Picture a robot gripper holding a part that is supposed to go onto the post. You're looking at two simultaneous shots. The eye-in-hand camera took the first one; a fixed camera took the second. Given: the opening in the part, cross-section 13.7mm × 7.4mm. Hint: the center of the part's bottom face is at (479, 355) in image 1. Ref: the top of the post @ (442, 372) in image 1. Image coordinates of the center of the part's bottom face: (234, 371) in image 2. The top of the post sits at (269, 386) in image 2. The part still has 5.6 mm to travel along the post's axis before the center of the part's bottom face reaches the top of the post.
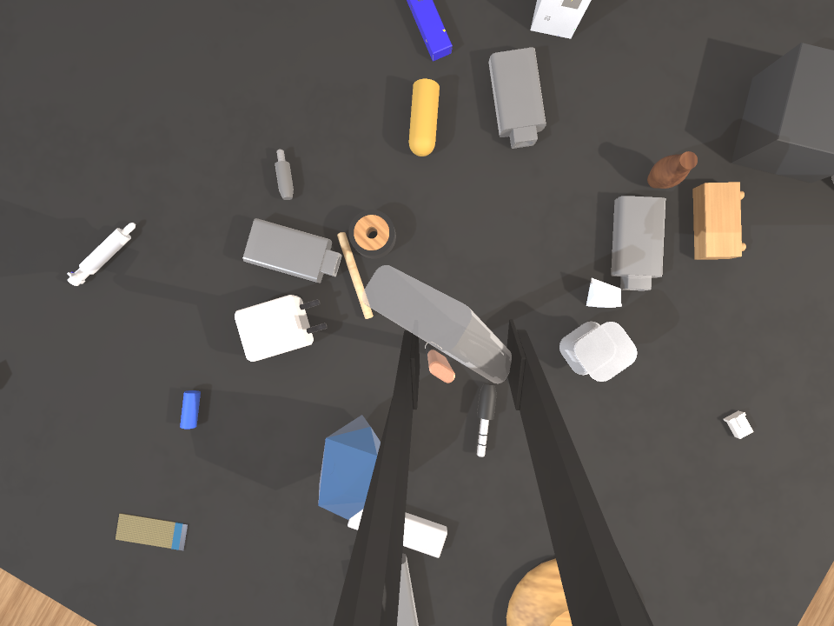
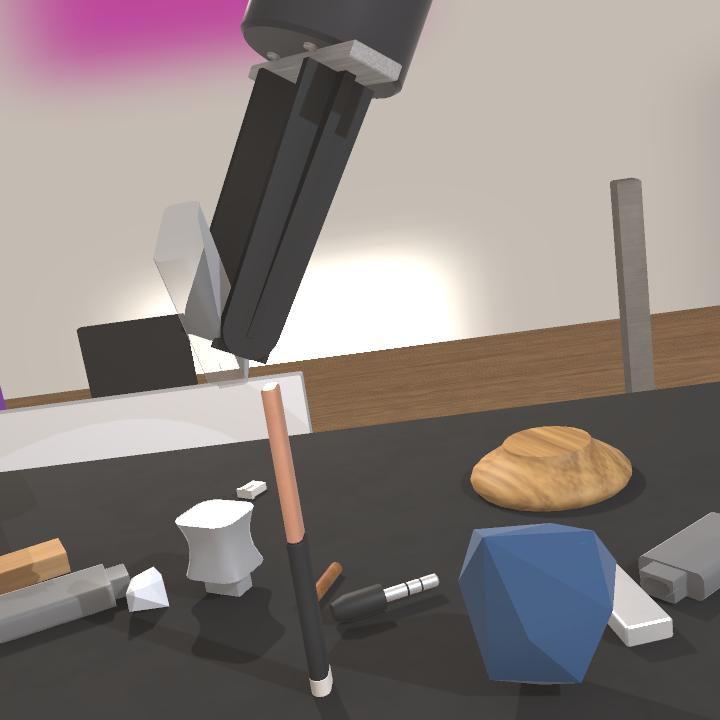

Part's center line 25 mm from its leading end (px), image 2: (216, 325)
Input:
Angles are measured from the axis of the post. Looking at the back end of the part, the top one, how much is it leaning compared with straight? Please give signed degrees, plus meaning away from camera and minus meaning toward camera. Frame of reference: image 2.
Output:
-28°
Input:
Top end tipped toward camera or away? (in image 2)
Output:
toward
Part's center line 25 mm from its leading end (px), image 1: (462, 342)
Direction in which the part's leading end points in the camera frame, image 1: [0.41, 0.30, 0.86]
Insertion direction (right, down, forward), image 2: [0.14, 0.96, 0.24]
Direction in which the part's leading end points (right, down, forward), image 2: [0.20, 0.71, 0.68]
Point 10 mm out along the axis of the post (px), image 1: (443, 375)
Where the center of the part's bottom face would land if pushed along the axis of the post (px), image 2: (237, 384)
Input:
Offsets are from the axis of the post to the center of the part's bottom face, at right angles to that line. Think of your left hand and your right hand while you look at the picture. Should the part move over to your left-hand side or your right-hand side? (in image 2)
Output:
It should move over to the right-hand side.
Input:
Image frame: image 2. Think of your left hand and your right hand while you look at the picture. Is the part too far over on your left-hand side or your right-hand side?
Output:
It's too far over on the left-hand side.
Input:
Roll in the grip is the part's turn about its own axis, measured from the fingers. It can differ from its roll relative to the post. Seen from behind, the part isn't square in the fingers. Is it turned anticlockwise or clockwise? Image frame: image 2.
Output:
clockwise
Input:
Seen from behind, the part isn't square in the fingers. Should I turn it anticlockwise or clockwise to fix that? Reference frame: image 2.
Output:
anticlockwise
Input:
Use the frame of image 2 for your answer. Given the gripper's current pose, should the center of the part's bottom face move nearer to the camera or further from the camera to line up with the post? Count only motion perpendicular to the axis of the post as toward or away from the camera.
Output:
Nearer
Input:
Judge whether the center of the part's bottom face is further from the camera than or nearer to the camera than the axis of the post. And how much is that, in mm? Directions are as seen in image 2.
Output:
12.7 mm further
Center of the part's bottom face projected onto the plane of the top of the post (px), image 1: (478, 354)
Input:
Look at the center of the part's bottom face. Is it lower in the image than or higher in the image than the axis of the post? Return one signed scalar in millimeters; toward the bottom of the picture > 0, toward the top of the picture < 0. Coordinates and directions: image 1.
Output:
-7.9
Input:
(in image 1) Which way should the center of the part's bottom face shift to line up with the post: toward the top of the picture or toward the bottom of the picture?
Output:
Down
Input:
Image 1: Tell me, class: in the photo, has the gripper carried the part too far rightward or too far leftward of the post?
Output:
It has carried it too far rightward.
